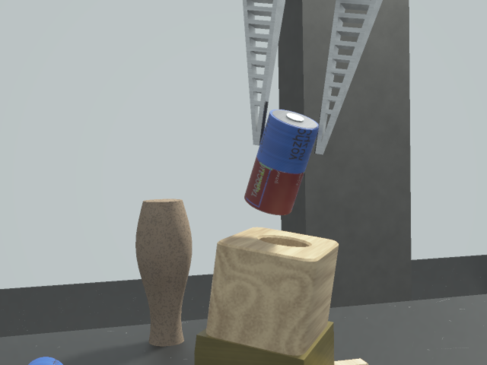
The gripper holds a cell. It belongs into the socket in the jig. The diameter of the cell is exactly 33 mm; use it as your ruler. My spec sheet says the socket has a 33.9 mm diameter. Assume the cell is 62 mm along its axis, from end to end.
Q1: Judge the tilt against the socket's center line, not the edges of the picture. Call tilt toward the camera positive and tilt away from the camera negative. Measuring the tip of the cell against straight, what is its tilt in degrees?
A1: -16°

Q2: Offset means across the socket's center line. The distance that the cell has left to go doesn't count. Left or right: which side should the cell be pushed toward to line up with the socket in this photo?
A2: right

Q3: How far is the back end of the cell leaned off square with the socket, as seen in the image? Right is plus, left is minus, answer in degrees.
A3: 10°
